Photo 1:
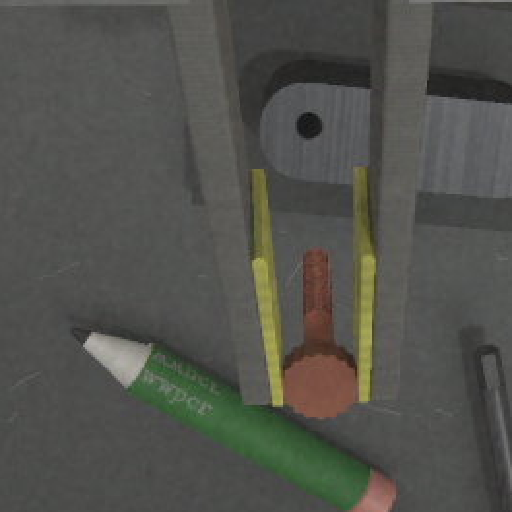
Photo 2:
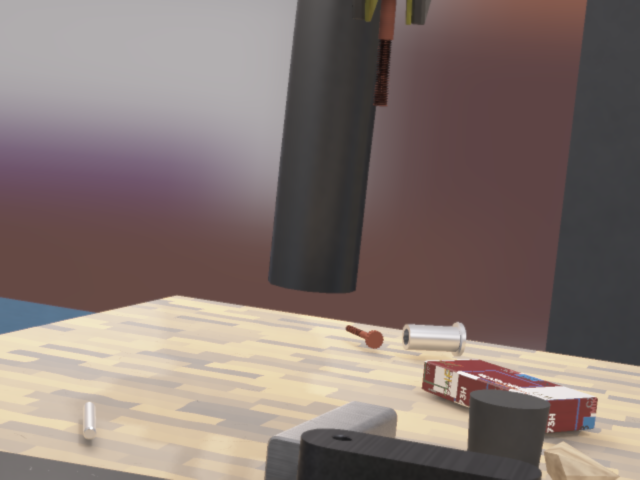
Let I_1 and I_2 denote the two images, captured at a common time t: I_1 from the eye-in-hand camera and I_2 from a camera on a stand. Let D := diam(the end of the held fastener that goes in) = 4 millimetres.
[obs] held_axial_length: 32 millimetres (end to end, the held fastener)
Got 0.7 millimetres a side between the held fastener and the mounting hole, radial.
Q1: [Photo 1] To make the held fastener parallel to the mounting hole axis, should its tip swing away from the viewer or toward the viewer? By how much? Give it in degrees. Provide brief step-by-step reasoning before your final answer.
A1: If it were straight, the held fastener would be seen about 22° from end-on
It's seen about 28° from end-on
Its tail end leans 28 - 22 = 6° away from the viewer, so its tip points toward the viewer
Final answer: Away, 6°

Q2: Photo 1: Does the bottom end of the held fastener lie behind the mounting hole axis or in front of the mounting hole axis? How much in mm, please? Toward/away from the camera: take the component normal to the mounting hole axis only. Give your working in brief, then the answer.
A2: Photo 1: tip at [316, 260], mounting hole at [309, 126]
Photo 2: tip at [380, 105], mounting hole at [342, 438]
Let g be the gap along the axis, d the offset away from photo 1's camera, and s the offset to the right in photo 1
s ≈ 0.2 mm
In photo 1 it looks 18.5 mm out along the axis: 0.27 g + 0.96 d = 18.5
In photo 2 it looks 86.1 mm out along the axis: 0.97 g - 0.25 d - 0.03 s = 86.1
Solving: g = 87.4 mm, d = -5.3 mm
Final answer: In front, 5.3 mm
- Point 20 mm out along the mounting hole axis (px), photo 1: [310, 154]
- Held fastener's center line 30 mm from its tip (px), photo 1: [319, 377]
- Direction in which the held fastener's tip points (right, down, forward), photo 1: [-0.11, -0.60, 0.79]
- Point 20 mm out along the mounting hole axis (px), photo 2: [350, 363]
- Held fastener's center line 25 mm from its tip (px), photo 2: [388, 8]
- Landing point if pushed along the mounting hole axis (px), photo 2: [346, 433]
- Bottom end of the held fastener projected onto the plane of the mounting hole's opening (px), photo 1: [308, 101]

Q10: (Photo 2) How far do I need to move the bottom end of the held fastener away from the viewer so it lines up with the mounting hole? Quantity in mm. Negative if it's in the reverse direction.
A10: -5.2
